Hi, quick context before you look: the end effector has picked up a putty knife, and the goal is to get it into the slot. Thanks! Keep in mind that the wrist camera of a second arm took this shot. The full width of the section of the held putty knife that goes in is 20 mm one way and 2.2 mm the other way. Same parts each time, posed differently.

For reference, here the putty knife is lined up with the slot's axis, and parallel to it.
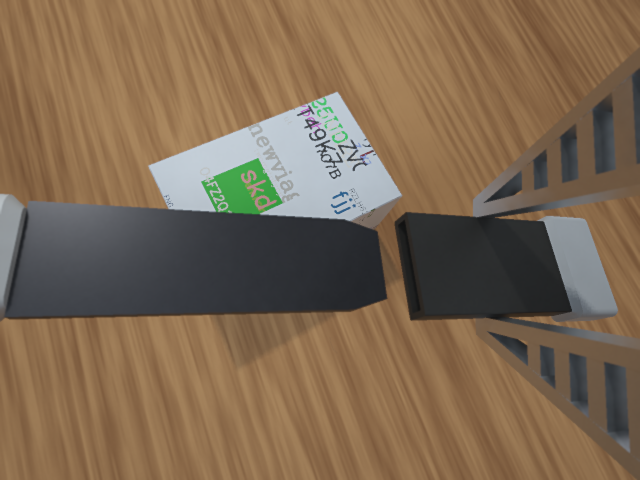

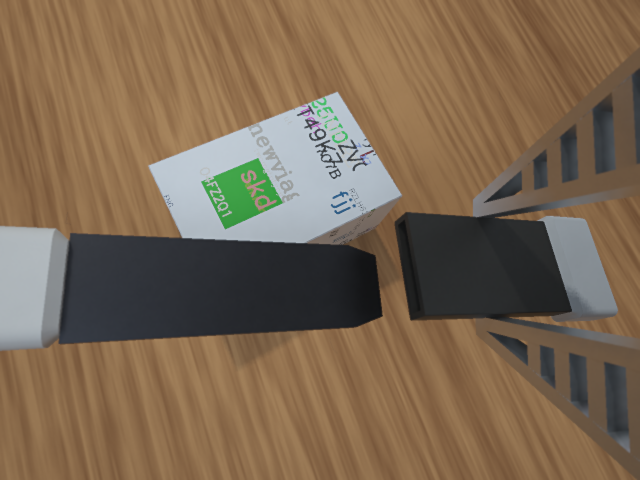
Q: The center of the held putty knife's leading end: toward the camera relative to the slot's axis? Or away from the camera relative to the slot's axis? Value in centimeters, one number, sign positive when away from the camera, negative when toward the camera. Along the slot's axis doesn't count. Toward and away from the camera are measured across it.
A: 1.2

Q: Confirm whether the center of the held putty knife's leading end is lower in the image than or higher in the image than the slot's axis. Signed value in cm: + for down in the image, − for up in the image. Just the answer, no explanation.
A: 0.5

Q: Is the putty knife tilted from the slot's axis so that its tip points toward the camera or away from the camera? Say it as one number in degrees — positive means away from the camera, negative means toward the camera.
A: 5.8

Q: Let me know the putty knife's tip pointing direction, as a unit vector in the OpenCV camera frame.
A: [0.91, 0.04, 0.41]

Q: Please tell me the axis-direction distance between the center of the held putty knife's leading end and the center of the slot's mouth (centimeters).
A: 0.2 cm

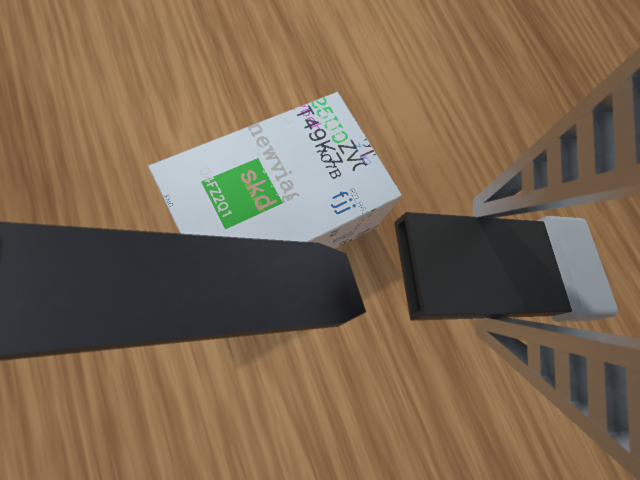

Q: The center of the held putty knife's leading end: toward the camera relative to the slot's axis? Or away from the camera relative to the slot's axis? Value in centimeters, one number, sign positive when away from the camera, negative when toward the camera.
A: 0.9

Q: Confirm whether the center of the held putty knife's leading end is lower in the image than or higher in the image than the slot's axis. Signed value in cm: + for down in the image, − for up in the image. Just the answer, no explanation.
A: 0.4

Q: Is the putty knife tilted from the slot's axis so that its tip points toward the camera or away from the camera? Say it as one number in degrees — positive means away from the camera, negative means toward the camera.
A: 18.5

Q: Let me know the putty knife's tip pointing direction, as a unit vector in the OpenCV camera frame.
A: [0.80, 0.06, 0.60]

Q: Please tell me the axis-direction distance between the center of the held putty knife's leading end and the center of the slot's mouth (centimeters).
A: 0.9 cm

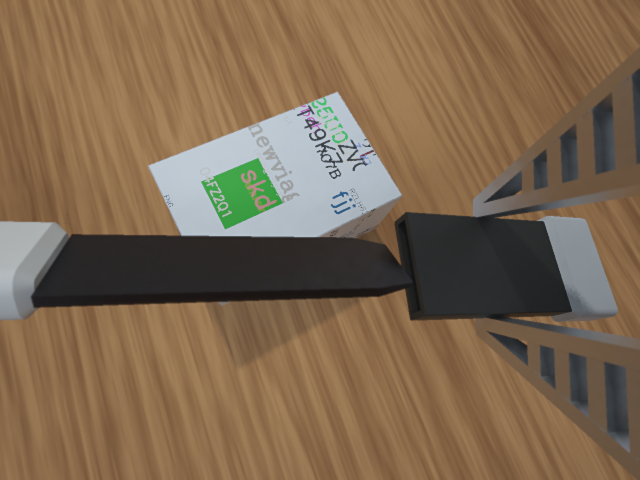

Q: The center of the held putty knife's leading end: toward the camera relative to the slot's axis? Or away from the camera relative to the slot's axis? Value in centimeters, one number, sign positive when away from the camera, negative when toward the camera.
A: 0.0

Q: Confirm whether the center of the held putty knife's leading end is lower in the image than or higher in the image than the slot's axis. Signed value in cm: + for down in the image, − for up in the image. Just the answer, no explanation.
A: 0.0

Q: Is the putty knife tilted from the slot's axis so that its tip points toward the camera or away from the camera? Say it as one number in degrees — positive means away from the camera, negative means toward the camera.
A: -3.1

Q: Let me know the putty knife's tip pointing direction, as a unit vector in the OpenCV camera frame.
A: [0.96, 0.01, 0.26]

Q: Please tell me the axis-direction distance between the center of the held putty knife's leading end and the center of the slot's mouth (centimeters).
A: 0.3 cm

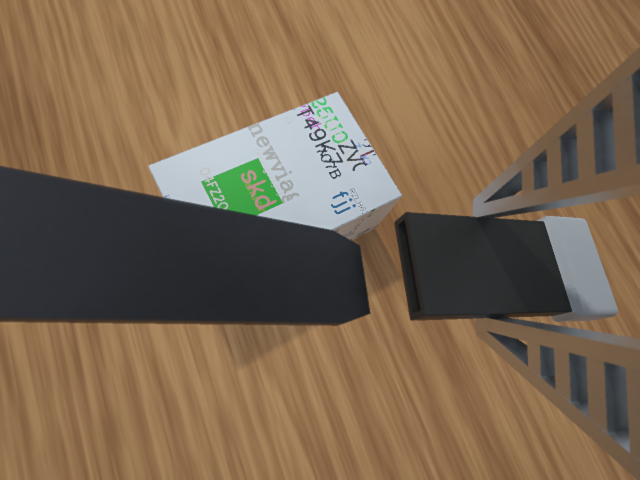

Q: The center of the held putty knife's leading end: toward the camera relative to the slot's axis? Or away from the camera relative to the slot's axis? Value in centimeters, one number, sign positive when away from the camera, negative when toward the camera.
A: 0.1

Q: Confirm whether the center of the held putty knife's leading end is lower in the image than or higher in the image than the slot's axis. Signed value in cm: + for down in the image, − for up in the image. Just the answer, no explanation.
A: 0.3

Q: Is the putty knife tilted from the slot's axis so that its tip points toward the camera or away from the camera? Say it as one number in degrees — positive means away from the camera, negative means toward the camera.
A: 17.6

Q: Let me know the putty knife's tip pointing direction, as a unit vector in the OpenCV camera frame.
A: [0.81, 0.14, 0.58]

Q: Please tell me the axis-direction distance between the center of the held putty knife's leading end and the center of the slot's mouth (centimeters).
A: 1.1 cm

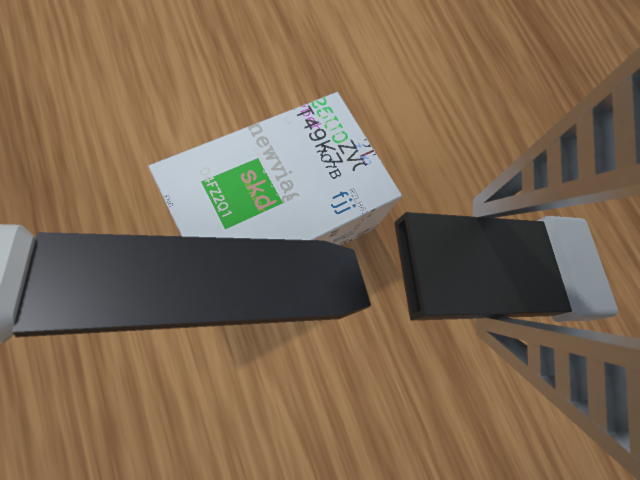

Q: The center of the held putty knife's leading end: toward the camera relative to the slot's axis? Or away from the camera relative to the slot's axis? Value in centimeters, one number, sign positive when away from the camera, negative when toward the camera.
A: 0.9

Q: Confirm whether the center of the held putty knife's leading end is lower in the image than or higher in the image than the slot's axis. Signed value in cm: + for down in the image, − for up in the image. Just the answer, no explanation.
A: 0.3

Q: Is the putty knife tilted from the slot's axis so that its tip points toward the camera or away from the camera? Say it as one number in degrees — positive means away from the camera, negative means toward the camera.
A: 4.0

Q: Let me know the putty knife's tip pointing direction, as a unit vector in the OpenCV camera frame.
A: [0.92, 0.03, 0.38]

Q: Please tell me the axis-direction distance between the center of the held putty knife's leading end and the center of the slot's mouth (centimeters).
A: 0.7 cm

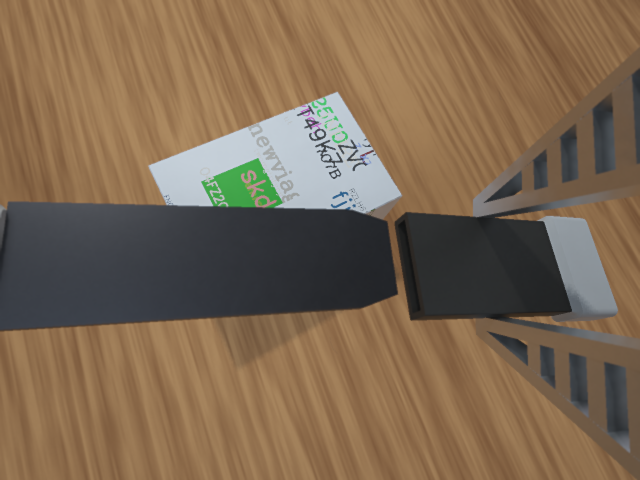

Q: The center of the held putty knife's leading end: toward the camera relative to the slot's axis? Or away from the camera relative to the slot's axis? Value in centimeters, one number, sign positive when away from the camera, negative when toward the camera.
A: -0.6

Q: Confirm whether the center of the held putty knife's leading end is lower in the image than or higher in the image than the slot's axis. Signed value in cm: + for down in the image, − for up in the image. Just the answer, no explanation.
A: -0.2

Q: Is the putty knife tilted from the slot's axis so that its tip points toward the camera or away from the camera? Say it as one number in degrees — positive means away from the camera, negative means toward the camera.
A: -0.7

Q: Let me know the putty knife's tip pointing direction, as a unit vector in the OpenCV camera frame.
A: [0.95, 0.00, 0.30]

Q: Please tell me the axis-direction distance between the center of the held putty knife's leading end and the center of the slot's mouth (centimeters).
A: 0.7 cm

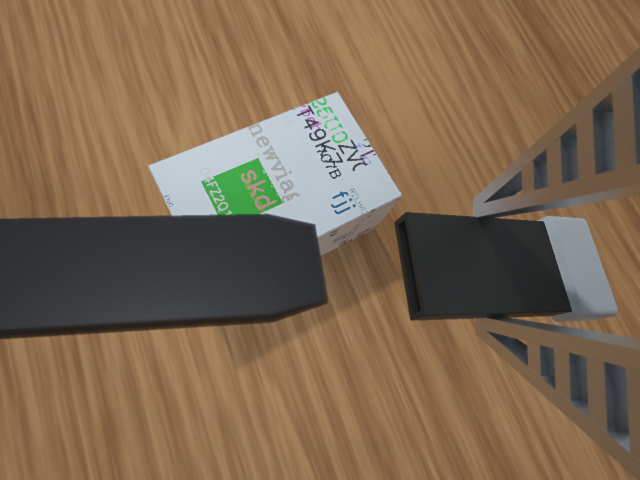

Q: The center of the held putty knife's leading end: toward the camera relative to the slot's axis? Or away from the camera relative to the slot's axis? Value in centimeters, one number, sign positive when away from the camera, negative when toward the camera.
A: -1.8

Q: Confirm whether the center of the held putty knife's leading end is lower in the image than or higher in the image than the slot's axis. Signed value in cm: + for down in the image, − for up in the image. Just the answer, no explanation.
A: 0.0

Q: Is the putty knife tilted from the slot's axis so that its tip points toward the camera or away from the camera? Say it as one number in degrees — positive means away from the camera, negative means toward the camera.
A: -9.6

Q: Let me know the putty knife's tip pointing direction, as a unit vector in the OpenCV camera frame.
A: [0.99, -0.03, 0.15]

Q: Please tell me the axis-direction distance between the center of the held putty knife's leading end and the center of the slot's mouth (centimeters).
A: 2.7 cm
